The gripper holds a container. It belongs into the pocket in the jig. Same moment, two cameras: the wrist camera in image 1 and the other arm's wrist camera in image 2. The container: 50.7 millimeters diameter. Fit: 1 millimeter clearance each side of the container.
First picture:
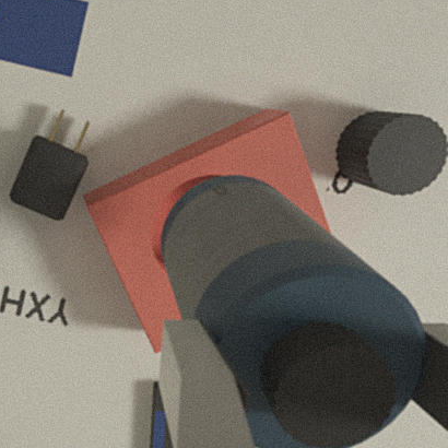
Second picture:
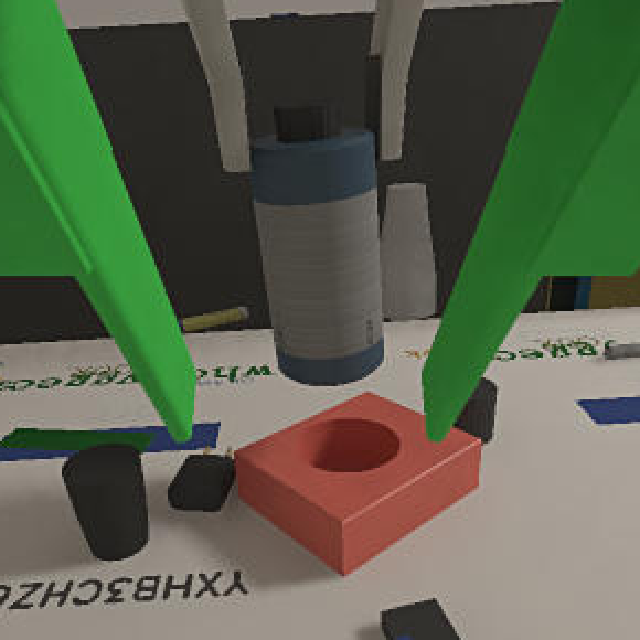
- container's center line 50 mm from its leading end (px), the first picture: (260, 289)
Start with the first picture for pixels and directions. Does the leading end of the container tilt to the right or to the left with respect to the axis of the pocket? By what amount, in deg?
right, 4.1°
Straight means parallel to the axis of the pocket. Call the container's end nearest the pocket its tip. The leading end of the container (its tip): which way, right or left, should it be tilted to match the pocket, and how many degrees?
Left, 4.1°
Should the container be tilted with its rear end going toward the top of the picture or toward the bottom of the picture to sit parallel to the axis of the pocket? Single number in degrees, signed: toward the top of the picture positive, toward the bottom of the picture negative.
3.5
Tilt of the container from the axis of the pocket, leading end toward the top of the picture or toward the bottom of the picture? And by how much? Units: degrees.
up, 3.5°
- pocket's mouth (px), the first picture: (209, 233)
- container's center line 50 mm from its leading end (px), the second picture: (321, 260)
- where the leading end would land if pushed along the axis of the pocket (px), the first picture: (200, 216)
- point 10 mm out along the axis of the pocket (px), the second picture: (346, 425)
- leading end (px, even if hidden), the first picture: (226, 239)
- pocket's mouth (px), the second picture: (347, 443)
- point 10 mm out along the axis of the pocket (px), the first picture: (215, 238)
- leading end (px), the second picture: (330, 361)
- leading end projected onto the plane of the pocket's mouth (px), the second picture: (333, 437)
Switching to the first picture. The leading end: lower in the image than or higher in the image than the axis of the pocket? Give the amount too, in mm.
higher, 7.7 mm
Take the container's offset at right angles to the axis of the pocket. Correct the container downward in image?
Yes
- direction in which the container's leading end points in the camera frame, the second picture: [0.10, 0.85, 0.51]
